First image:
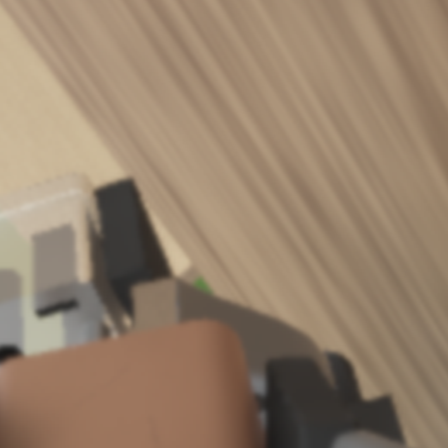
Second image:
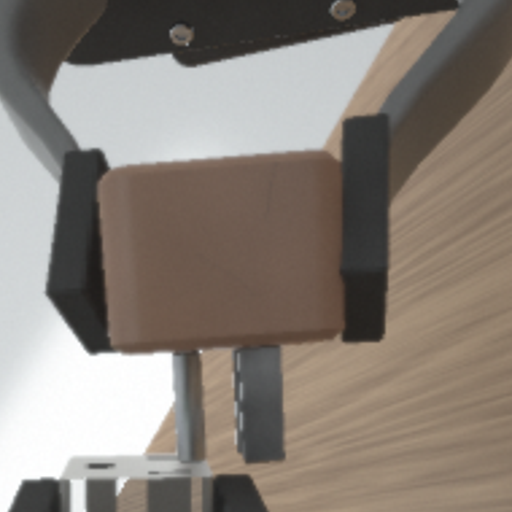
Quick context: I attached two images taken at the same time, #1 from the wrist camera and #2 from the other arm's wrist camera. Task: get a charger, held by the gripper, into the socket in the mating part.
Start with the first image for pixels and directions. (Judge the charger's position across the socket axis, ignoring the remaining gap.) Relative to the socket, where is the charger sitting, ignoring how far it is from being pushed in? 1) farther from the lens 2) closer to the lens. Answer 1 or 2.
2
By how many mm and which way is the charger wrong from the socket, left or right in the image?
14.4 mm right
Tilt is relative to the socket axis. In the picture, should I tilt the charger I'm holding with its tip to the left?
Yes
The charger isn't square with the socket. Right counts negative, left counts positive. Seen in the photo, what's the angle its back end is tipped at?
4.0°
